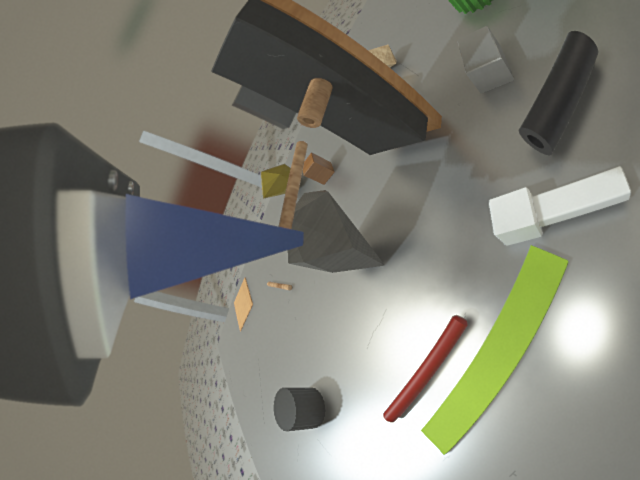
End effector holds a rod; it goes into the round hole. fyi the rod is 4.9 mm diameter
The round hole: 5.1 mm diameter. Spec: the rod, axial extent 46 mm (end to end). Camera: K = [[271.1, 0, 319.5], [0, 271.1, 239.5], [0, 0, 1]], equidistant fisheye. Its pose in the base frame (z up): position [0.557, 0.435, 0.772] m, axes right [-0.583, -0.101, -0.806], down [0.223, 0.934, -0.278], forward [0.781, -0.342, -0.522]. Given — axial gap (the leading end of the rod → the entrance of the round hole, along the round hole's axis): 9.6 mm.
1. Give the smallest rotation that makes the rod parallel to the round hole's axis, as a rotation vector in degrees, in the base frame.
[0, 0, -11]
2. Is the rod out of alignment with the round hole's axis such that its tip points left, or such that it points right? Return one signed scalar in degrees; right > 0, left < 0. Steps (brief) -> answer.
Tip at (302, 143)
30 mm back along its center line: (288, 207)
If it were straight, that would be at (281, 209)
The difference has a component of 6.1 px right
At about 2.58 px/mm, that's 6.1 / 2.58 = 2.4 mm
Its rear end leans asin(2.4 / 30) = 5° that way, so its tip points left
Answer: -5
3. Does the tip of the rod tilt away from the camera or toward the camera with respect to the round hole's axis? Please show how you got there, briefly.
Tip at (302, 143)
30 mm back along its center line: (288, 207)
If it were straight, that would be at (281, 209)
The difference has a component of 2.7 px toward the camera
At about 0.49 px/mm, that's 2.7 / 0.49 = 5.5 mm
Its rear end leans asin(5.5 / 30) = 11° that way, so its tip points away from the camera
Answer: Away
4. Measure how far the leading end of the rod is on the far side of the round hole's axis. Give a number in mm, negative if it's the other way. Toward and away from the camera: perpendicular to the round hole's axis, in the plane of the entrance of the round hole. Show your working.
Tip at (302, 143), round hole at (308, 121)
Gap along the axis ≈ 9.6 mm
Pushed straight in, it lands at (308, 124)
Its miss has a component of 2.5 px away from the camera
Scale that way ≈ 1.11 px/mm
Offset = 2.5 / 1.11 = 2.3 mm
Answer: 2.3
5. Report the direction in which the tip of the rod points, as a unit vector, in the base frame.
[-0.08, -1.00, 0.01]
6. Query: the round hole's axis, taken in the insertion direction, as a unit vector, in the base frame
[-0.28, -0.96, 0.00]
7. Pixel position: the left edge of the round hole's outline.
(302, 120)
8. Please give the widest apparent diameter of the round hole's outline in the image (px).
12 px
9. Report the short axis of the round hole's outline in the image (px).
6 px
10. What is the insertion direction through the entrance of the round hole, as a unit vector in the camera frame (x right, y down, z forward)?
[0.26, -0.96, 0.11]
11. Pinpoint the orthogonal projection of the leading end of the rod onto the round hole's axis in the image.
(302, 140)
